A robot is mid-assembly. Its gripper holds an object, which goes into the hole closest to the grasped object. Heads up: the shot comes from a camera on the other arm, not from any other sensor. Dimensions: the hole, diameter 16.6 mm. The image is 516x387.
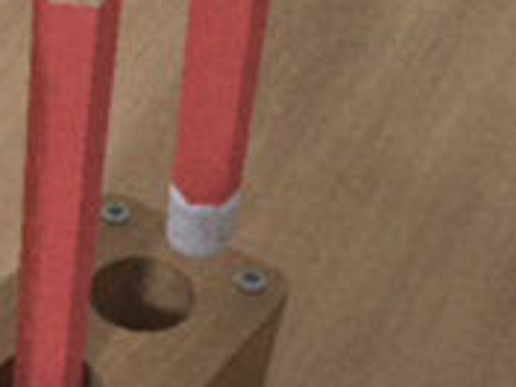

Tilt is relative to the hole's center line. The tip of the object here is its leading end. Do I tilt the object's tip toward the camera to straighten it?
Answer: Yes.
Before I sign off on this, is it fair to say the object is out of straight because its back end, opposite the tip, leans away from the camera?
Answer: No
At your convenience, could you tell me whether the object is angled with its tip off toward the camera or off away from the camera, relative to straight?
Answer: Away
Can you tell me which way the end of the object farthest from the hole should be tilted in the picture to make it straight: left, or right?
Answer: Right
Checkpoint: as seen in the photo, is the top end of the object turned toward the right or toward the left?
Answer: left
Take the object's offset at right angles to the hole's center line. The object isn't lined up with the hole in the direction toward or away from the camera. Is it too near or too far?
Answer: Too far
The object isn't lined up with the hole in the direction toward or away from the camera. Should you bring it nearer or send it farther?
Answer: Nearer
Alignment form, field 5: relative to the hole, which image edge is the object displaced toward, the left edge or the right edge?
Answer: Right edge
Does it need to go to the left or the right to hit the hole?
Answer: left
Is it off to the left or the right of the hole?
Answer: right
